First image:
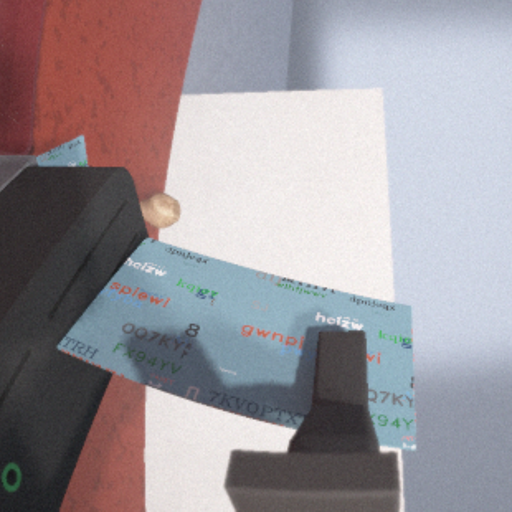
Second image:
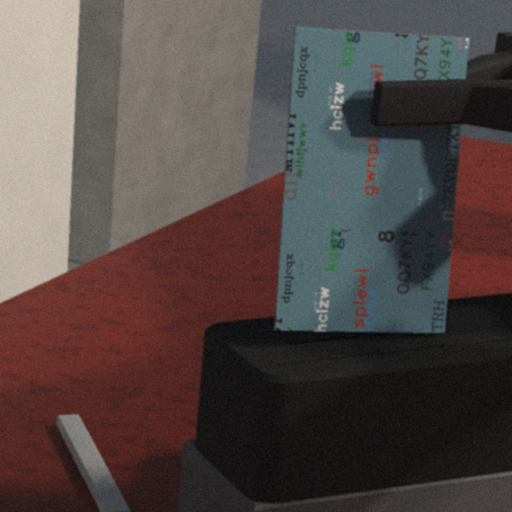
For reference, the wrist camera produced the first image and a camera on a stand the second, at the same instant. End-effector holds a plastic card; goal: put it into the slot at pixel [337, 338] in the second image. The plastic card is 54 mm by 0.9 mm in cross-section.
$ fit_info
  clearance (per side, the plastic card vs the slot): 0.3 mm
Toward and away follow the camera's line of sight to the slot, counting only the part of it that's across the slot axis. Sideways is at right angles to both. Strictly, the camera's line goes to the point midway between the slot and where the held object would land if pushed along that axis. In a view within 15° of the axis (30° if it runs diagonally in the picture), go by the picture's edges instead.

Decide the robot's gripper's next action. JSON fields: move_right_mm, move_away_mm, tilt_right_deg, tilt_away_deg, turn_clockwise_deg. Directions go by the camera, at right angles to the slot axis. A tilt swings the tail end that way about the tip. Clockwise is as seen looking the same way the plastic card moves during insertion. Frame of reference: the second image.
{"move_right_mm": -6.3, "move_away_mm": 1.7, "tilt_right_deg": 3, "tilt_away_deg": -15, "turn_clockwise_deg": -5}
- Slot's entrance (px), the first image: (107, 287)
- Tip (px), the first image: (106, 285)
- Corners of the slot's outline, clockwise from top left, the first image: (136, 232), (138, 236), (72, 356), (69, 351)
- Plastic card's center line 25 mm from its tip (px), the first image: (188, 314)
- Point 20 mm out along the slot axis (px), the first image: (168, 292)
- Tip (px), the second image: (360, 332)
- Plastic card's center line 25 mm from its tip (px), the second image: (366, 246)
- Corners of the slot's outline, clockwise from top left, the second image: (255, 345), (414, 329), (417, 330), (257, 347)
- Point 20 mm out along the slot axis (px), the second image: (345, 274)
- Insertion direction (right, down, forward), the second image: [-0.02, 0.91, 0.40]
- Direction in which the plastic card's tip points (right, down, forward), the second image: [-0.04, 0.99, 0.15]
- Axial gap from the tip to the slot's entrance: 3.4 mm
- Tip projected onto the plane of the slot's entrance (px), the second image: (358, 342)
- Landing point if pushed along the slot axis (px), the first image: (96, 284)
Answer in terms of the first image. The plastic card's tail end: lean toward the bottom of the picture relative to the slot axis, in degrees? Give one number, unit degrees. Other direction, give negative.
14
